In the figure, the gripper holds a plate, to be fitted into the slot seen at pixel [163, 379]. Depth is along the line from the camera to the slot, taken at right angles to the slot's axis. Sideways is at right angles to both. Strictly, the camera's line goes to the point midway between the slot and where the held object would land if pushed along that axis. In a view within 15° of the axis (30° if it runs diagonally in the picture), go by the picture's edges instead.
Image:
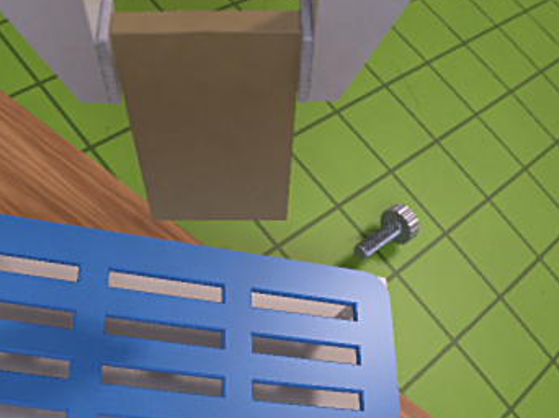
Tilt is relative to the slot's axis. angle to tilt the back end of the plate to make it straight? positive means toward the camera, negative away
-13°
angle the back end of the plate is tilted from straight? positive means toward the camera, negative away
+13°
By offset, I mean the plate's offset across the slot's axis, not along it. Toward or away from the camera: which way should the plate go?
Toward the camera
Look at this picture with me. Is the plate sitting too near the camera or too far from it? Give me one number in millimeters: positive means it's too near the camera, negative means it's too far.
-33 mm
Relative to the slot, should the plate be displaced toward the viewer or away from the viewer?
Toward the viewer
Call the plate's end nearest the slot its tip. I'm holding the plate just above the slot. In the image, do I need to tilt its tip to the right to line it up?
No
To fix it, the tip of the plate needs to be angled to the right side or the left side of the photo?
It needs to be angled to the left side.
